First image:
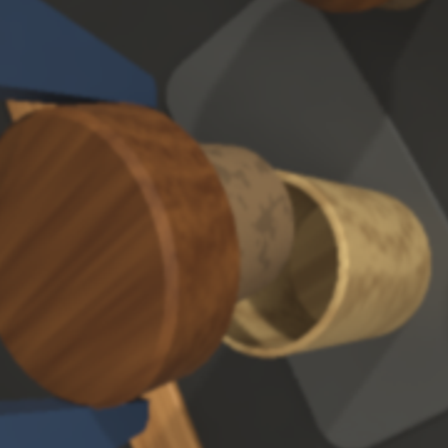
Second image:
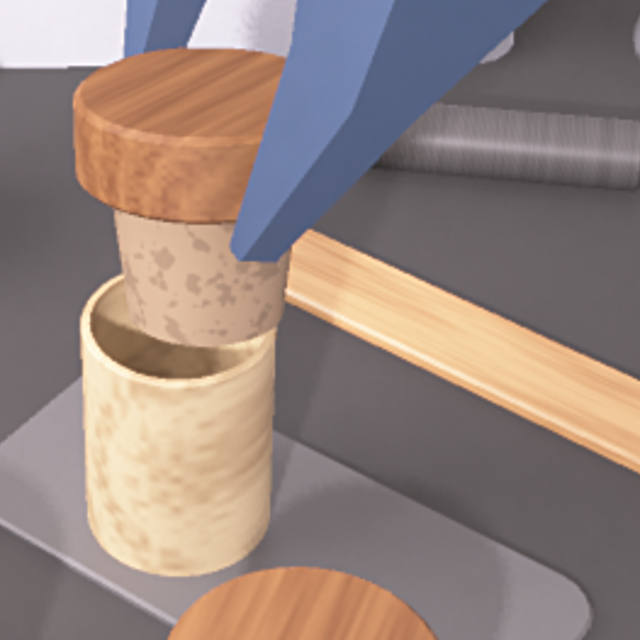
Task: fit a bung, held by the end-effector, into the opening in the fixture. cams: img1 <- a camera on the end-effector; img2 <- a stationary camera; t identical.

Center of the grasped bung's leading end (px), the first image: (230, 220)
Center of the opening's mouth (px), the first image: (261, 263)
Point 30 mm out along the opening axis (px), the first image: (142, 262)
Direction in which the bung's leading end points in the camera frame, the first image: [0.68, -0.17, 0.71]
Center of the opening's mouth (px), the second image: (178, 320)
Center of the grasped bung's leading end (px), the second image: (205, 309)
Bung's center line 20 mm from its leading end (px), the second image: (205, 188)
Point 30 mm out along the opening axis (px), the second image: (178, 162)
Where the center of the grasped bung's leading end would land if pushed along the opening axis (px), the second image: (205, 343)
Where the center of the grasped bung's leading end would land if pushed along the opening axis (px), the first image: (253, 222)

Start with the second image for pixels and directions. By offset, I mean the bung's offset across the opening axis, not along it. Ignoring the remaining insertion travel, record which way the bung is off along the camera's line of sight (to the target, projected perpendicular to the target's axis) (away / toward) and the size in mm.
Toward, 5.4 mm

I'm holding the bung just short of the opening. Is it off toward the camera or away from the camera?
It's off toward the camera.

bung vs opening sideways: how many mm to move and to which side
4.2 mm, left

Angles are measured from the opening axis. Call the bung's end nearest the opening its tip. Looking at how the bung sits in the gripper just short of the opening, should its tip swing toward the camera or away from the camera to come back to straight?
Its tip should swing 12° away from the camera.

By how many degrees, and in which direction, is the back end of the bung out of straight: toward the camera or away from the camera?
12°, away from the camera
